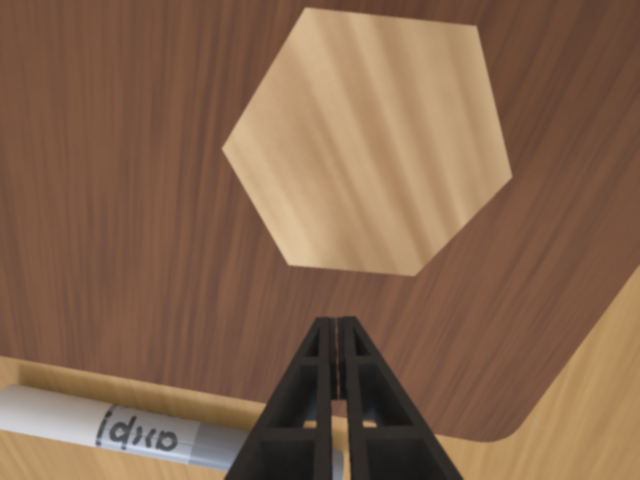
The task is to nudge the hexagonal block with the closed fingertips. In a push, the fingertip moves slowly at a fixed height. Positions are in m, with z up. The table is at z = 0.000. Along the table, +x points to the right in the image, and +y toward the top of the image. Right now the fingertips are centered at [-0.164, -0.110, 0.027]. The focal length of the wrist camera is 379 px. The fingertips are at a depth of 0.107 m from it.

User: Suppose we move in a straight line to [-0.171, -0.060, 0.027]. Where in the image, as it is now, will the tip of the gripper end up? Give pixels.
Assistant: [310, 164]

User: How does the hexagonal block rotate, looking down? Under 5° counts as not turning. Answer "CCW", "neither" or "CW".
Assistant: CW

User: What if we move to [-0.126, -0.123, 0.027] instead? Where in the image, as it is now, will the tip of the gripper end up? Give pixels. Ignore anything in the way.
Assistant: [462, 371]
